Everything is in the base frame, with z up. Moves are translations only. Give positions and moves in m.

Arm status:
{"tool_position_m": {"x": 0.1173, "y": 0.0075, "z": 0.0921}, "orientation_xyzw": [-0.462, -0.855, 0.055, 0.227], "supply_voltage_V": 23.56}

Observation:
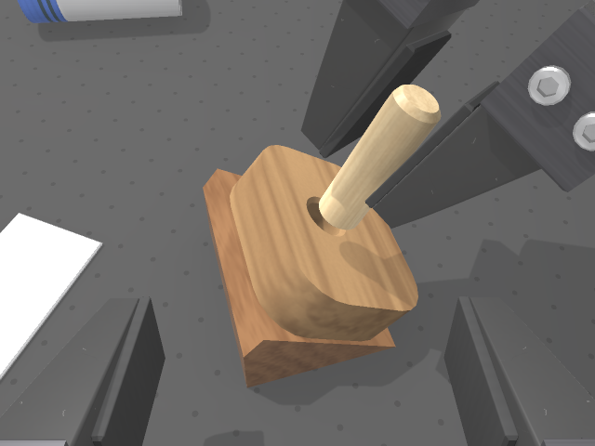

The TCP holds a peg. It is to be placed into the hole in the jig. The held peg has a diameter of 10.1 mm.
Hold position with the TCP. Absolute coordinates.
{"x": 0.1173, "y": 0.0075, "z": 0.0921}
